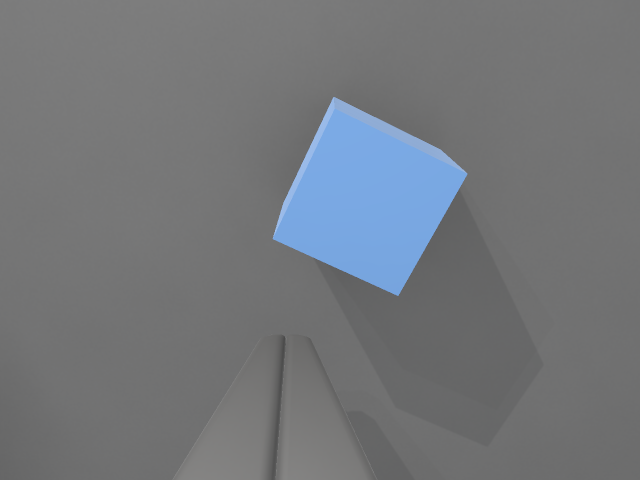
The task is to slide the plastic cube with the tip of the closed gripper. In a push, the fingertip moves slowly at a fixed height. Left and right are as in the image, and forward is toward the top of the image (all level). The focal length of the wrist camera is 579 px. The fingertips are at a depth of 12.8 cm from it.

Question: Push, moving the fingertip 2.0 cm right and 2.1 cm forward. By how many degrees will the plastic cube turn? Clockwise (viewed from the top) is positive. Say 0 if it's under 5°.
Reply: -16

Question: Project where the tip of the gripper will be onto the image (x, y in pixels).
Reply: (381, 254)
